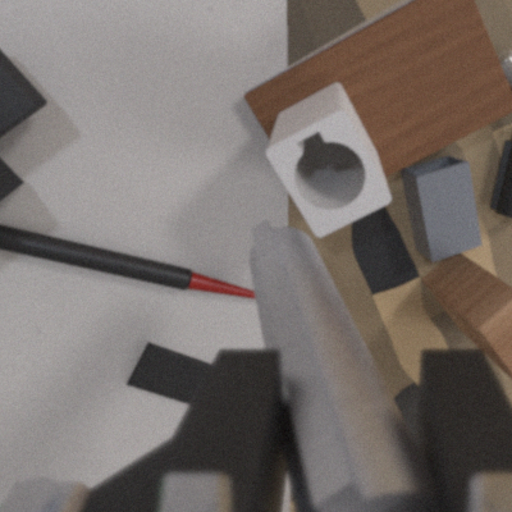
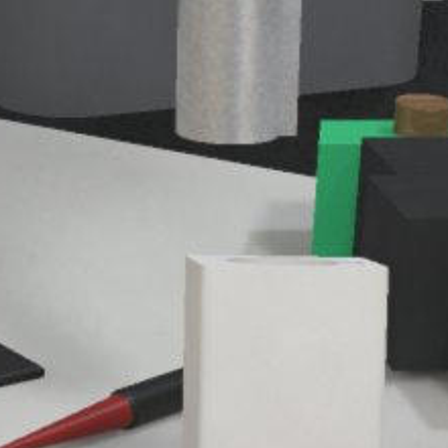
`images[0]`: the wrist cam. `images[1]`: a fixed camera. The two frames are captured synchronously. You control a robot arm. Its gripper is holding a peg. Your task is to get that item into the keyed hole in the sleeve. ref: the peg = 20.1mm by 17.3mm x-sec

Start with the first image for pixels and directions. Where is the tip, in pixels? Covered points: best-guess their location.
(283, 258)

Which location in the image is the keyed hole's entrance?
(330, 176)

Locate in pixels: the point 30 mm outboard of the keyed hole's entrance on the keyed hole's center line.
(331, 217)

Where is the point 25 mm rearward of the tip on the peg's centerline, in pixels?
(298, 302)

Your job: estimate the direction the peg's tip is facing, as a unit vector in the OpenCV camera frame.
[-0.23, -0.30, 0.92]

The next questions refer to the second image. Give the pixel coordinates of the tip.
(227, 132)

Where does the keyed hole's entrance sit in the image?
(284, 261)

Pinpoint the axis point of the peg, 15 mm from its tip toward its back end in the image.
(229, 44)

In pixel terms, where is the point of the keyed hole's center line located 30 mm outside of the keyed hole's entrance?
(289, 75)

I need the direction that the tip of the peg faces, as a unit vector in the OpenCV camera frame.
[-0.05, 0.93, 0.37]

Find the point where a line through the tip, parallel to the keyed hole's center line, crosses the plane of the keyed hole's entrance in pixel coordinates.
(224, 253)

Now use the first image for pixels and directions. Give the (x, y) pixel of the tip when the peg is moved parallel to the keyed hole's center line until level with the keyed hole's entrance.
(287, 227)

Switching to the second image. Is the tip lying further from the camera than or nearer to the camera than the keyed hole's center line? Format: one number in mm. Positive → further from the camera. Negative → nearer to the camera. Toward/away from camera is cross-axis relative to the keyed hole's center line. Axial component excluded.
+16.7

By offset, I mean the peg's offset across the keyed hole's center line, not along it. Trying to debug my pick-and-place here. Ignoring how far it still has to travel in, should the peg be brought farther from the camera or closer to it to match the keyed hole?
Closer

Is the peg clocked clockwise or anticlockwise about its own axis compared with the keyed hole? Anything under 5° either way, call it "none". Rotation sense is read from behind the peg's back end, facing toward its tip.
none

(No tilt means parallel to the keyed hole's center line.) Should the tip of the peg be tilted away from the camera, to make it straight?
No

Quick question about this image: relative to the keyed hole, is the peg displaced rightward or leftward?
It's displaced leftward.

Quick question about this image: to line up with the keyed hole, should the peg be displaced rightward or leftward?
It should be displaced rightward.

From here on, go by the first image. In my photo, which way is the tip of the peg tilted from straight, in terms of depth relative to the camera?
Away from the camera

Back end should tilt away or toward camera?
away
